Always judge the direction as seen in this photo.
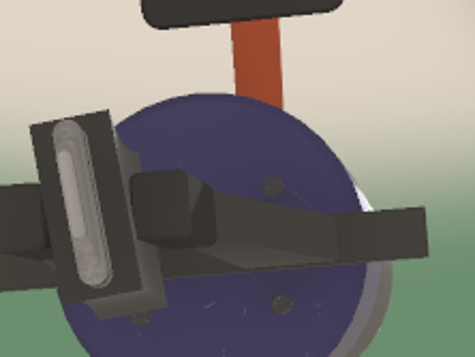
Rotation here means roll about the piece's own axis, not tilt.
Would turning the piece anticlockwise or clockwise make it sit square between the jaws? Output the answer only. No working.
Clockwise
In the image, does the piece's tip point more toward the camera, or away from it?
Toward
